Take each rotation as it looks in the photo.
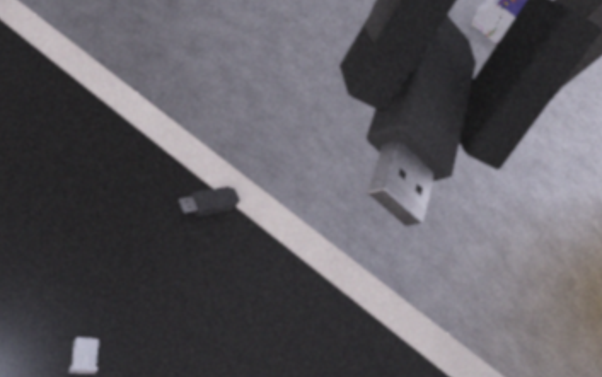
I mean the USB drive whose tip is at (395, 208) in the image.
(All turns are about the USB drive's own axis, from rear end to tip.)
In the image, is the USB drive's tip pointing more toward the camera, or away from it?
toward
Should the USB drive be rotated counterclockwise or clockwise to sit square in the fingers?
counterclockwise
